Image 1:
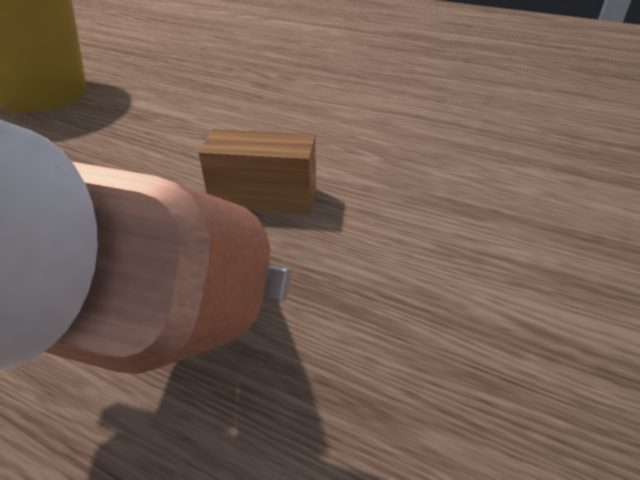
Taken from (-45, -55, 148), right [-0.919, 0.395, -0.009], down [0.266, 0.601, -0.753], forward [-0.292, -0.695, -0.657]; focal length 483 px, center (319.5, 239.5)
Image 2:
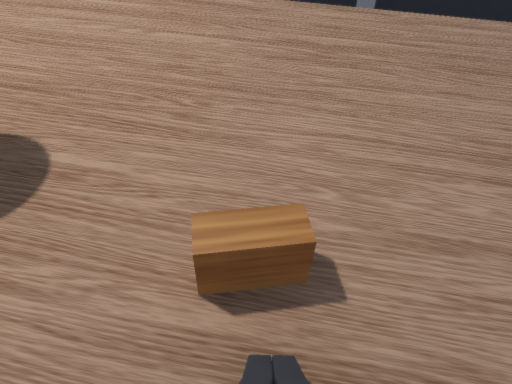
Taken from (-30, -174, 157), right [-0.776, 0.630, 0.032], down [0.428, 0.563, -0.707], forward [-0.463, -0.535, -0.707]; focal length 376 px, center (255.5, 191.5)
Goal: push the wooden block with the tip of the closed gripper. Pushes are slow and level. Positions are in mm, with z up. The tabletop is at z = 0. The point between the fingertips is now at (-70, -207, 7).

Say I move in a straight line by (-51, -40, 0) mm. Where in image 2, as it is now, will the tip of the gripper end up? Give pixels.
(296, 245)

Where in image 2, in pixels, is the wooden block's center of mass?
(251, 249)

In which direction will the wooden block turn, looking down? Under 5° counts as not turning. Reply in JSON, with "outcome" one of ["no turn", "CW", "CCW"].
{"outcome": "CCW"}

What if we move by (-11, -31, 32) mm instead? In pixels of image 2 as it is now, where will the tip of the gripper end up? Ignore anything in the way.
(244, 262)
